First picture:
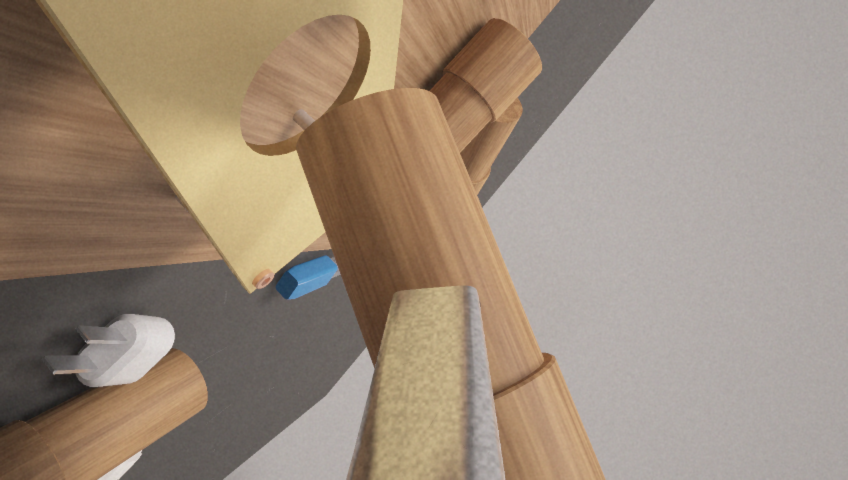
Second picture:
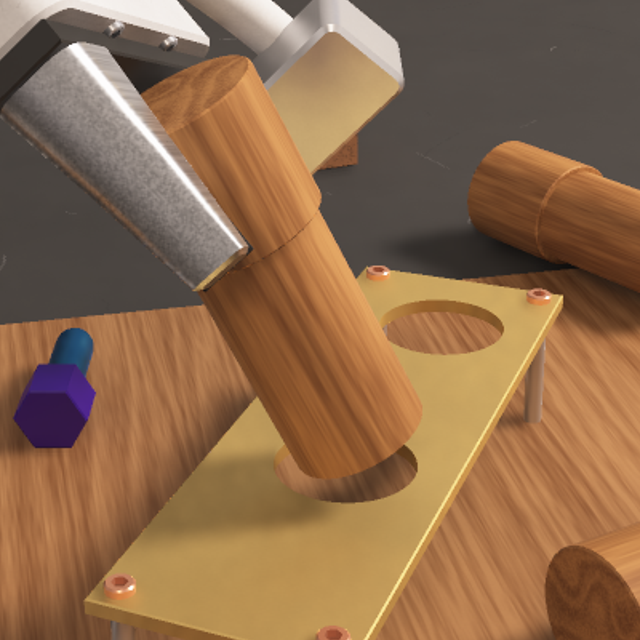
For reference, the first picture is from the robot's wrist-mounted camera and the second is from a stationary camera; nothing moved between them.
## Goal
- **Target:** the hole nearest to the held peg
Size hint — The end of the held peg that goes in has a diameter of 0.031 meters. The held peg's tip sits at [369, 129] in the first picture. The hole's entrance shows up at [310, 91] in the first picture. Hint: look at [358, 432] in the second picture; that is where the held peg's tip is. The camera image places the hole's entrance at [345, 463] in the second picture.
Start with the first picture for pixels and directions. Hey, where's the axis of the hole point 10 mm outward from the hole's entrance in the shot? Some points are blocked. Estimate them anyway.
[345, 122]

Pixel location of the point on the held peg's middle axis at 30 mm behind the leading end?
[420, 264]

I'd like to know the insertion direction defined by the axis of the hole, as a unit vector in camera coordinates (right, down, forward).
[-0.72, -0.67, 0.18]

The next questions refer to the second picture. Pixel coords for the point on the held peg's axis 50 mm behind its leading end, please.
[258, 251]

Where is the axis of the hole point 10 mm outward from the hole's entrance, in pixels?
[345, 426]

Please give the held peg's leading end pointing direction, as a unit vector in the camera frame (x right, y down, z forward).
[0.47, 0.81, 0.36]

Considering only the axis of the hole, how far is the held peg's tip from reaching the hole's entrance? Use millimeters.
11.9 mm

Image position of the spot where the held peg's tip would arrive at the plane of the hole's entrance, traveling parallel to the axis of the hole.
[358, 478]

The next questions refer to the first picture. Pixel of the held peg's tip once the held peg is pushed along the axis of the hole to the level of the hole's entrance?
[330, 94]

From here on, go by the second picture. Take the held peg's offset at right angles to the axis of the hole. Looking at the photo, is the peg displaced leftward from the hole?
No

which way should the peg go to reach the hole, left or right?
left

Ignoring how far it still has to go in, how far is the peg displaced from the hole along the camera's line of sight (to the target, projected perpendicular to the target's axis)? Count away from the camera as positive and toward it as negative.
-6.1 mm
